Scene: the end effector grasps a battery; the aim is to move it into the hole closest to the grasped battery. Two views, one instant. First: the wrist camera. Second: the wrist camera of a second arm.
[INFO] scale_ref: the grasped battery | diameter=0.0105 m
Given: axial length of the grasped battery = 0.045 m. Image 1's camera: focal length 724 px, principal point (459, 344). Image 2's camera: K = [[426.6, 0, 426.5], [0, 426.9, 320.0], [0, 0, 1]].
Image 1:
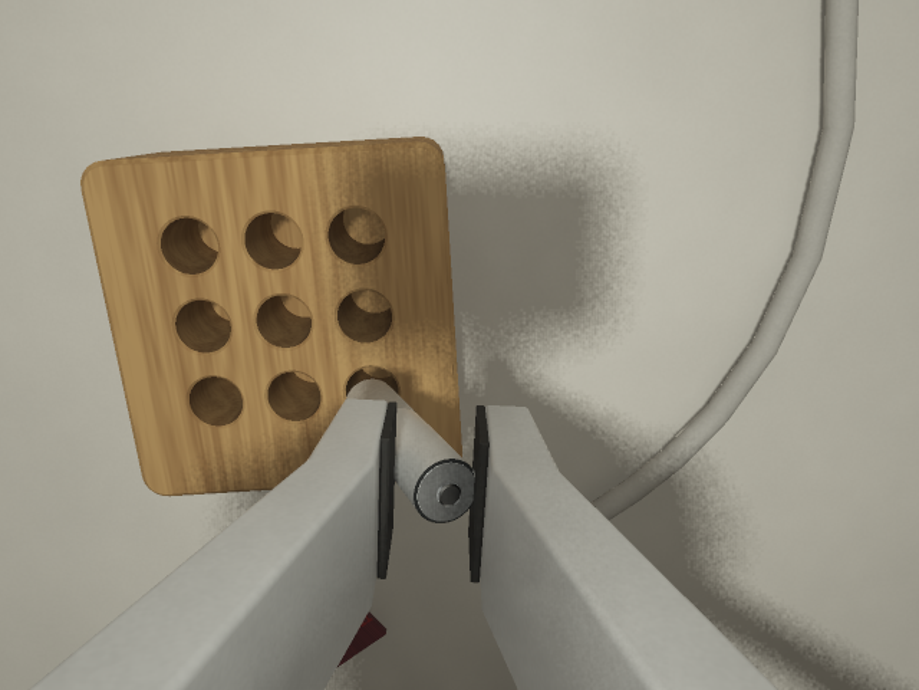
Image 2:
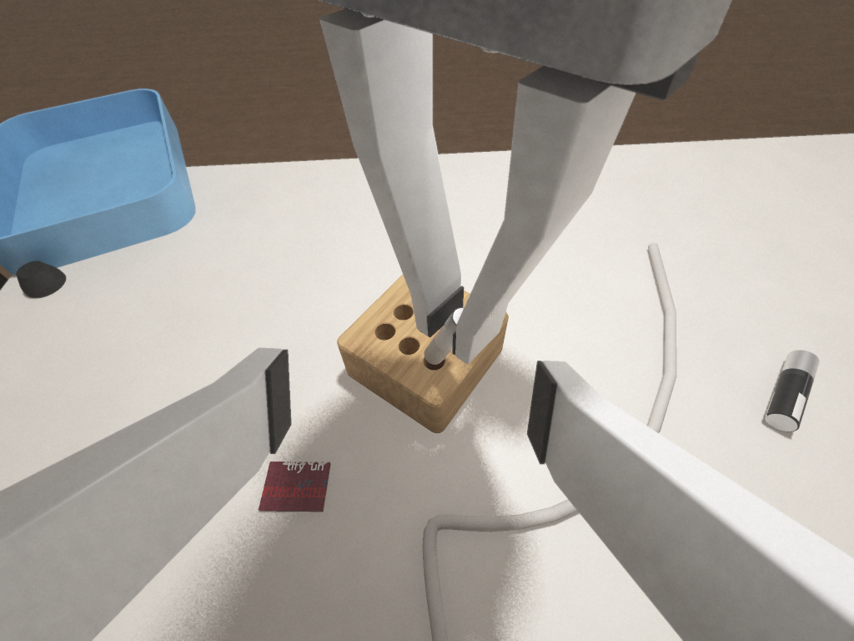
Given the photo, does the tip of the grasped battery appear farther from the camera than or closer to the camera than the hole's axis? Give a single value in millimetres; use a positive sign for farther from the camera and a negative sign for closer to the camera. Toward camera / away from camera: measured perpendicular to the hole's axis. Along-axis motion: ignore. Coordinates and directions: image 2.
-0.1
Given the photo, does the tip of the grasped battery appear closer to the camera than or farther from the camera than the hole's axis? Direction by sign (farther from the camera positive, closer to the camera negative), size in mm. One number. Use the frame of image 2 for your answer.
-0.1
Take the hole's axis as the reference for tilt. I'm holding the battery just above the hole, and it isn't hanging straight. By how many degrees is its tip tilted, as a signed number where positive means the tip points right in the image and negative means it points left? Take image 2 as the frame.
-18°
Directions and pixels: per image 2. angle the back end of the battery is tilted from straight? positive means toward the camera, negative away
+11°
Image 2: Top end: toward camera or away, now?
toward
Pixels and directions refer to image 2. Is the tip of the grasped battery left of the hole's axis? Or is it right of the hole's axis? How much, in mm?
Left, 0.1 mm
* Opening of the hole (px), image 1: (372, 392)
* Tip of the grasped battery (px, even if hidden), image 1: (369, 403)
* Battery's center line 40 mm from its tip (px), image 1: (438, 481)
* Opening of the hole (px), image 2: (434, 360)
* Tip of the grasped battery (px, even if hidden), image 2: (433, 355)
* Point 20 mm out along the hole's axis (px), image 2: (433, 338)
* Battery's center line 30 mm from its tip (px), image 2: (452, 331)
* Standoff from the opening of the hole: 5.2 mm
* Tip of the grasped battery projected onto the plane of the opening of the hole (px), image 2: (433, 360)
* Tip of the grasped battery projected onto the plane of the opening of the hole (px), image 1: (372, 393)
